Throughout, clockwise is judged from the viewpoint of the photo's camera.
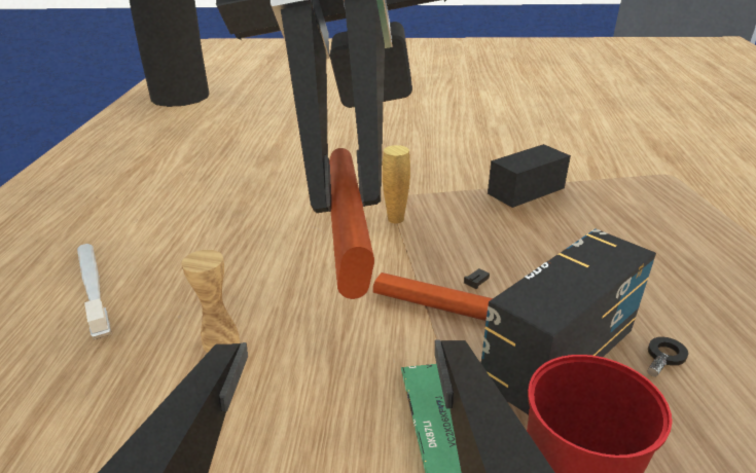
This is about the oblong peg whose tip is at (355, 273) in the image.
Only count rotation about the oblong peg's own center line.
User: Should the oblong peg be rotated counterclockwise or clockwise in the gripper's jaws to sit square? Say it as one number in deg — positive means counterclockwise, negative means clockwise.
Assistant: 21
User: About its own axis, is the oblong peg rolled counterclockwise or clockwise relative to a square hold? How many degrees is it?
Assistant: 21° clockwise
